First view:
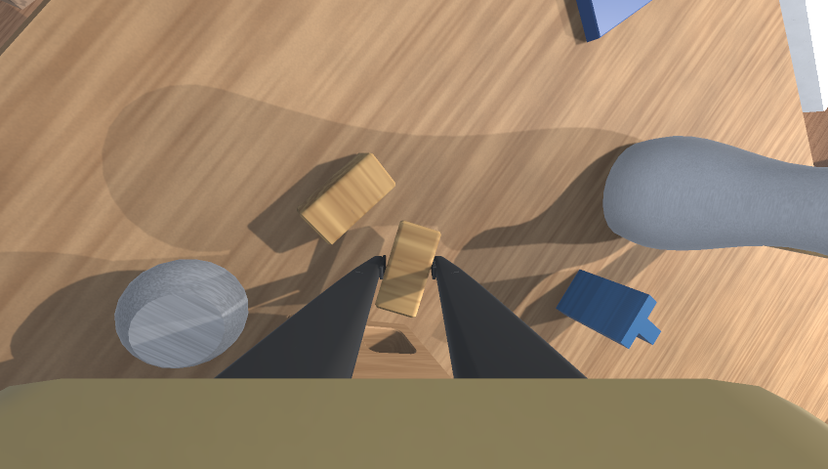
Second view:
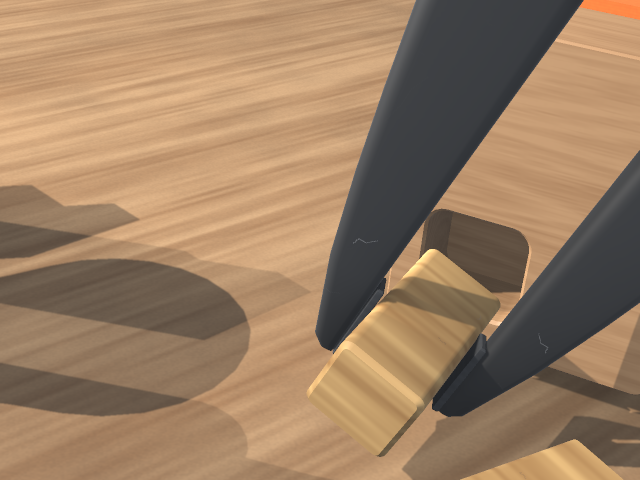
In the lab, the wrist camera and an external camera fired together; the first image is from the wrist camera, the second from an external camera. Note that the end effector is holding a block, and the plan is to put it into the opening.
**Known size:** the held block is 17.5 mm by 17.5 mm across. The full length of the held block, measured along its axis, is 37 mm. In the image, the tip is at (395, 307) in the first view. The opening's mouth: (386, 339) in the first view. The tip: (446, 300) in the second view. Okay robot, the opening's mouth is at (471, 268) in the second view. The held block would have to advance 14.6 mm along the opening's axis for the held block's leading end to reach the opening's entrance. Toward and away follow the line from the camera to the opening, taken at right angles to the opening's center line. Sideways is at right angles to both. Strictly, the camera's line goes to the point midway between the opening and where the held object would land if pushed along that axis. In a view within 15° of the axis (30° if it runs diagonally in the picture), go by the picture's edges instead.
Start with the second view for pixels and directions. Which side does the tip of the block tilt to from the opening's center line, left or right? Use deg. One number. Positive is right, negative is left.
+1
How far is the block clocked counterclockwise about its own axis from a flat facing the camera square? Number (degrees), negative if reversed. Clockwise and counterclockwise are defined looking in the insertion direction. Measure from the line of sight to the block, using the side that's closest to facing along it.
+1
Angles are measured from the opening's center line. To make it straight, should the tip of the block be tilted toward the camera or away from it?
The tip should be tilted 4° away from the camera.
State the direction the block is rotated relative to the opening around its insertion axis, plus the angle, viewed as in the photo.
clockwise, 24°
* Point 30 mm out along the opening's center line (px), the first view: (405, 274)
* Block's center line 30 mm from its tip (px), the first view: (415, 241)
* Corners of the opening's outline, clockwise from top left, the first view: (356, 325), (398, 329), (418, 353), (370, 351)
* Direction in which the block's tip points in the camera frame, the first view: [-0.29, 0.96, 0.04]
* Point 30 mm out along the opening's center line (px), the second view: (418, 336)
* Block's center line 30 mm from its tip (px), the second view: (379, 381)
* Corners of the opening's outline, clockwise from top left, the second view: (429, 207), (531, 236), (512, 328), (416, 297)
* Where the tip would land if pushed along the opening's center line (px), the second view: (471, 268)
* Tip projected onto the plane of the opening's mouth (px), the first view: (386, 338)
